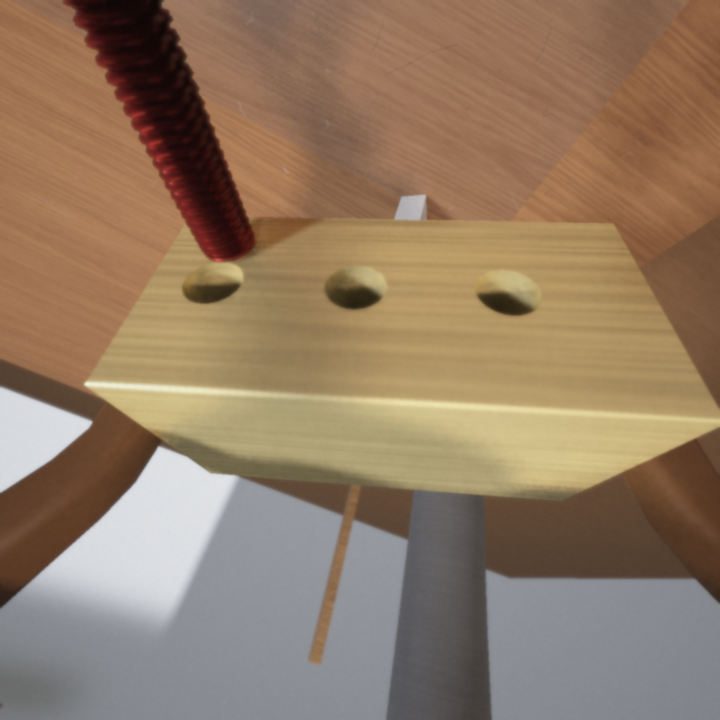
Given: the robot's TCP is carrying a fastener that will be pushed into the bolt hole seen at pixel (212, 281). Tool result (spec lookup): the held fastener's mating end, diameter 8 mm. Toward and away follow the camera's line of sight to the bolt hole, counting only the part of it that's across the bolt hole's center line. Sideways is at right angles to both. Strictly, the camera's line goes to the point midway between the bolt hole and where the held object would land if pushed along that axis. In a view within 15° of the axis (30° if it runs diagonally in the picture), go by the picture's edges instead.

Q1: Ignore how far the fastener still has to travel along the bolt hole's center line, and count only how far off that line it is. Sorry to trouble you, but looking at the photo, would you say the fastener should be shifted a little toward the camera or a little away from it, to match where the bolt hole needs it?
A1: toward
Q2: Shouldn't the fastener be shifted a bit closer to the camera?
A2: Yes
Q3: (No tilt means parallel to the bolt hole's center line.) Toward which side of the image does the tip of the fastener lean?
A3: Right
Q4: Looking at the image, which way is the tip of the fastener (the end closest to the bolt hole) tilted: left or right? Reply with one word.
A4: right
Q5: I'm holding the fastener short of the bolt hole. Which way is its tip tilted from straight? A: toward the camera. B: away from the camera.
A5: B
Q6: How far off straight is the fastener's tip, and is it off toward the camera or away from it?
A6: 2°, away from the camera
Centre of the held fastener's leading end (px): (229,245)
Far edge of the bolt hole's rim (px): (205,264)
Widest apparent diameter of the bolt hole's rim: 63 px
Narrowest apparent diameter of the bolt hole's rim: 39 px
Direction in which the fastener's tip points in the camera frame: [0.05, 0.52, 0.85]
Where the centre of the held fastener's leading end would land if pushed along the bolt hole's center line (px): (231,248)
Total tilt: 3°
